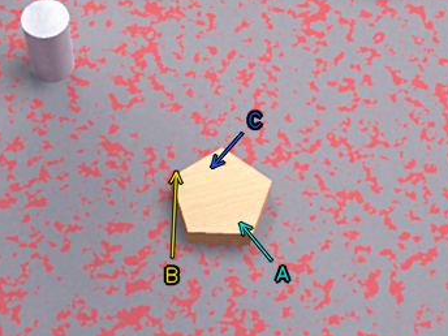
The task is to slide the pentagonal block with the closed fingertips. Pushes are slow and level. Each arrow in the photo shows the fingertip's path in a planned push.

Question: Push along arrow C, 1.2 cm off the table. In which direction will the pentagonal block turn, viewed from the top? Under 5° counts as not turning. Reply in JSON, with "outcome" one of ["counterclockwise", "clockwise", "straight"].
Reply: {"outcome": "counterclockwise"}
